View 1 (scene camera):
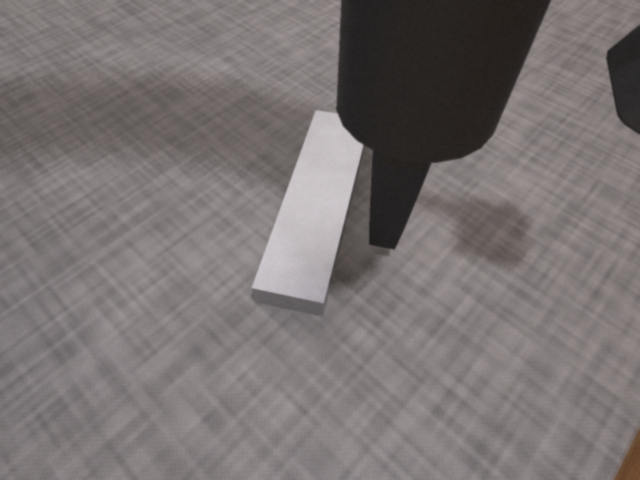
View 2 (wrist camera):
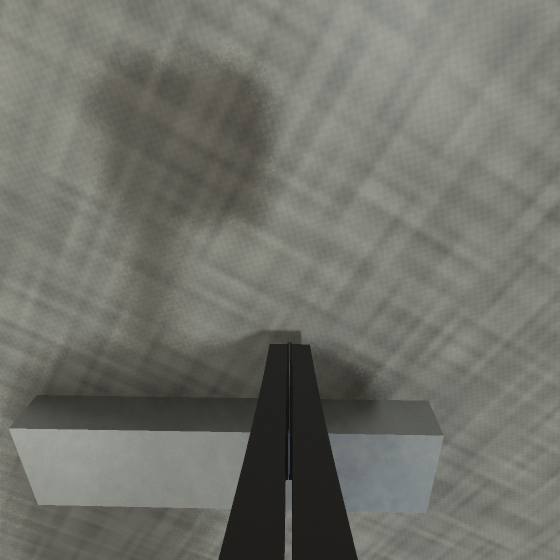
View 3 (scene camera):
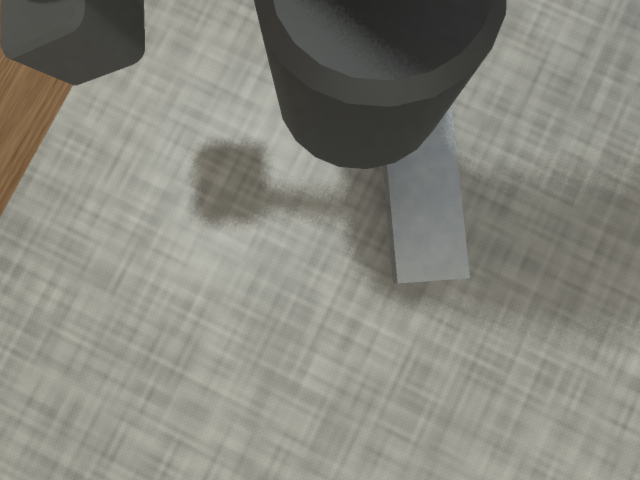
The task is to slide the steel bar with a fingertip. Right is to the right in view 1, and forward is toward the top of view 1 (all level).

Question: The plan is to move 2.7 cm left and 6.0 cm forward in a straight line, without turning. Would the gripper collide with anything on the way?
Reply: Yes
